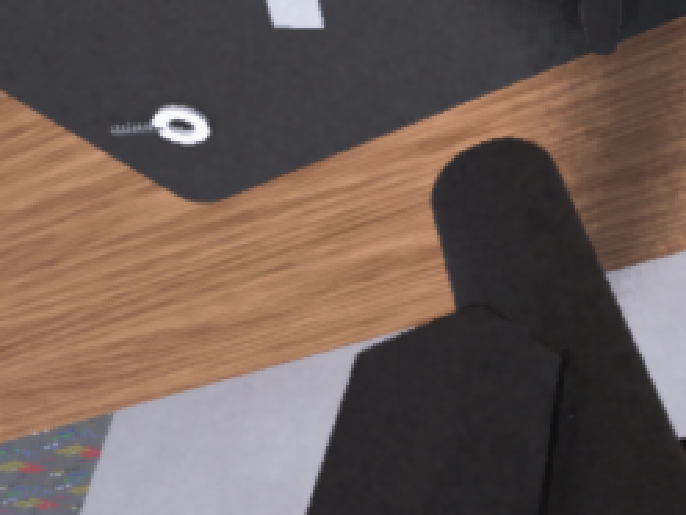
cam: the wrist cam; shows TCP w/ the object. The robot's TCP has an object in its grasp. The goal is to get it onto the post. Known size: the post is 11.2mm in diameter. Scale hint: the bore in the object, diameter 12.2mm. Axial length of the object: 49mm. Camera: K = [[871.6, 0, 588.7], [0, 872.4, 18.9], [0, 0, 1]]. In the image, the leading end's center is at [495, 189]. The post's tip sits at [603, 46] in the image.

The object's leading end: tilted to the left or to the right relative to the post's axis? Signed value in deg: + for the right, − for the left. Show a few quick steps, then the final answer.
Leading end at [495, 189]
30 mm back along its center line: [566, 397]
If it were straight, that would be at [480, 451]
The difference has a component of 86.7 px to the right
At about 10.5 px/mm, that's 86.7 / 10.5 = 8.3 mm
Its rear end leans asin(8.3 / 30) = 16° that way, so its leading end points to the left
=> -16

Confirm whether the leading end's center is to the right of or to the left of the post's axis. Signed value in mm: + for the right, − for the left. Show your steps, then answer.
Leading end at [495, 189], post at [603, 46]
Gap along the axis ≈ 11.9 mm
Pushed straight on, it lands at [499, 111]
Its miss has a component of 102.5 px to the left
Scale that way ≈ 7.93 px/mm
Offset = 102.5 / 7.93 = 12.9 mm
=> -12.9

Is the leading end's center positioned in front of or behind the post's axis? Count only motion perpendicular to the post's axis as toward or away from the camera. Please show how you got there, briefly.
Leading end at [495, 189], post at [603, 46]
Gap along the axis ≈ 11.9 mm
Pushed straight on, it lands at [499, 111]
Its miss has a component of 65.4 px away from the viewer
Scale that way ≈ 5.15 px/mm
Offset = 65.4 / 5.15 = 12.7 mm
=> behind

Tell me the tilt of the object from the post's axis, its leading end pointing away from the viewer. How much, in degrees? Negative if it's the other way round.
15
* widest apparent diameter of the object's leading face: 132 px
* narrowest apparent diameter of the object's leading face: 97 px
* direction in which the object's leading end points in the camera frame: [-0.31, -0.49, 0.82]
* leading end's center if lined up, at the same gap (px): [607, 125]
